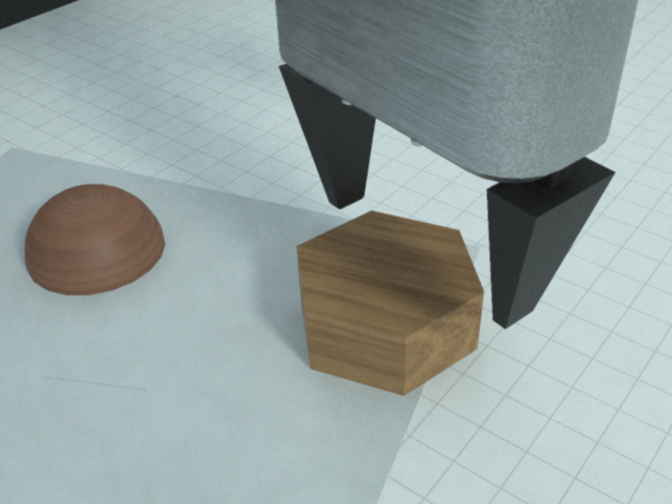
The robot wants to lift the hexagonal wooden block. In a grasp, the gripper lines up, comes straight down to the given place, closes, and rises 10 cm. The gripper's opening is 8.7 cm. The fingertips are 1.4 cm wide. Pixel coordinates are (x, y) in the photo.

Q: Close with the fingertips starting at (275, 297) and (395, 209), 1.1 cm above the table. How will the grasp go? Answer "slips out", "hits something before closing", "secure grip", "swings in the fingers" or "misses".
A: slips out
